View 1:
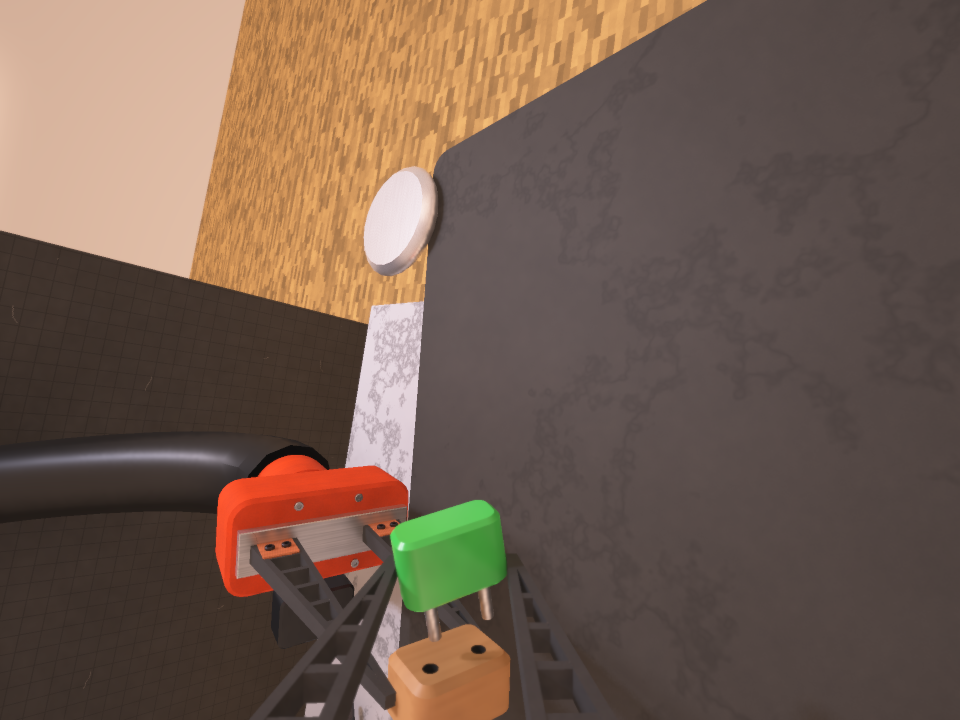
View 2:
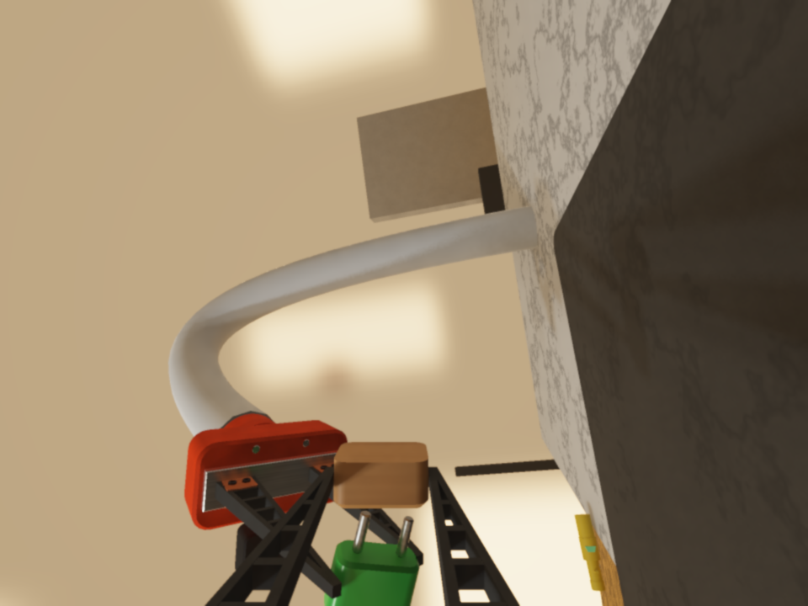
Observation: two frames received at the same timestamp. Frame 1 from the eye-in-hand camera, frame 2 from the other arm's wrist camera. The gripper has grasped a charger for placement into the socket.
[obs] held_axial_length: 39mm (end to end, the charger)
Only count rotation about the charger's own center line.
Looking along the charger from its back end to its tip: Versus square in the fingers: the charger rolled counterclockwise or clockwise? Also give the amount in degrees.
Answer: 21 degrees counterclockwise
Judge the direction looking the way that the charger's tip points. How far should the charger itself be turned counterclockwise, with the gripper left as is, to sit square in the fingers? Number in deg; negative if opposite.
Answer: -21
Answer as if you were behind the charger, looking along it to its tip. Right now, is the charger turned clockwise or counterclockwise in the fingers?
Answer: Counterclockwise
